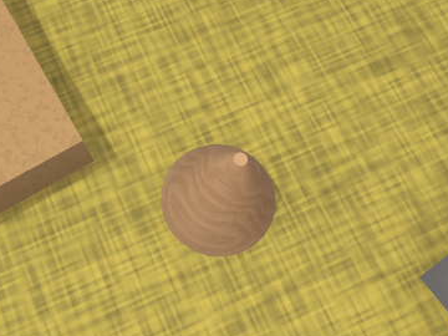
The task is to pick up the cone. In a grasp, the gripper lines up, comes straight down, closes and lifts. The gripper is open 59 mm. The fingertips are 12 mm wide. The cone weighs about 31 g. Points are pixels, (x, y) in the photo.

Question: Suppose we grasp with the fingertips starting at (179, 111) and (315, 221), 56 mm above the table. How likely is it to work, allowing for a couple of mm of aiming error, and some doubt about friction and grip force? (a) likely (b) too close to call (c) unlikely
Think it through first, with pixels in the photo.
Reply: Way in: clear.
The fingers overlap it by 8 mm from their tips.
Width at the pads: 9 mm
Once gripped, the pads press on it about 20° from head-on.
Weight: about 31 g
Center of mass: (222, 190), 1 mm horizontally from the middle of where it's gripped
The pads can hold that.
Answer: a
